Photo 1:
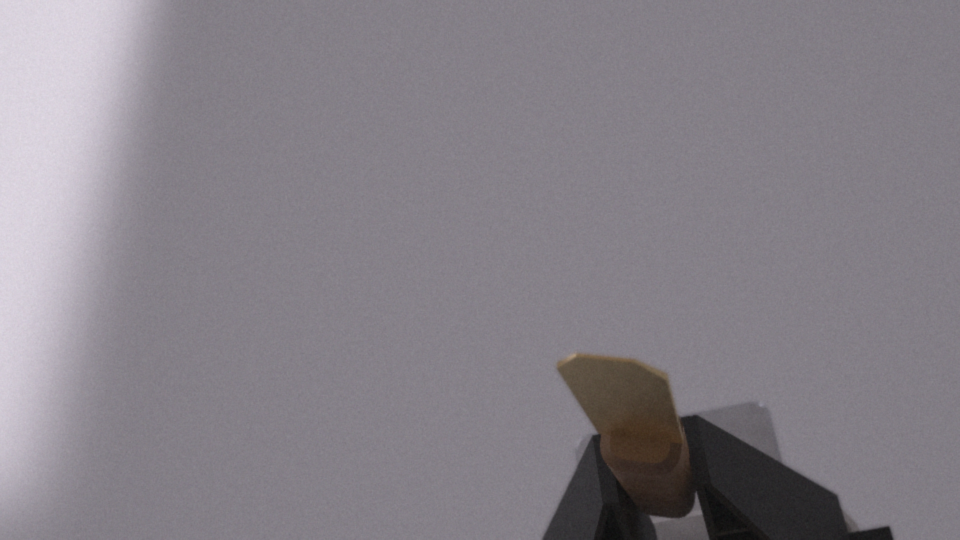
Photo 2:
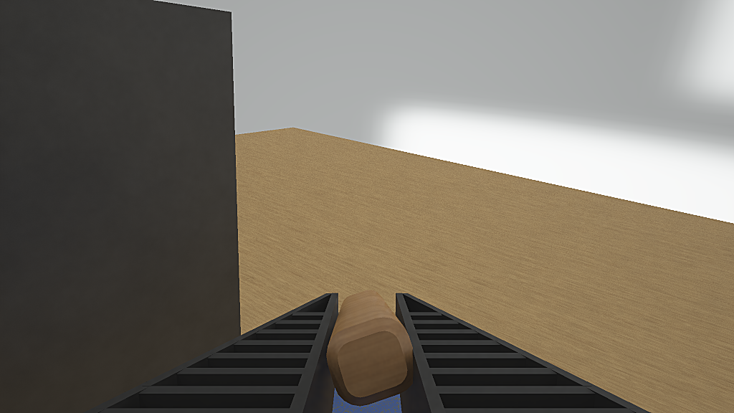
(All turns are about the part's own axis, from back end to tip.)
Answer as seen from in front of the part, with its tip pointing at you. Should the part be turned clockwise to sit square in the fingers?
No
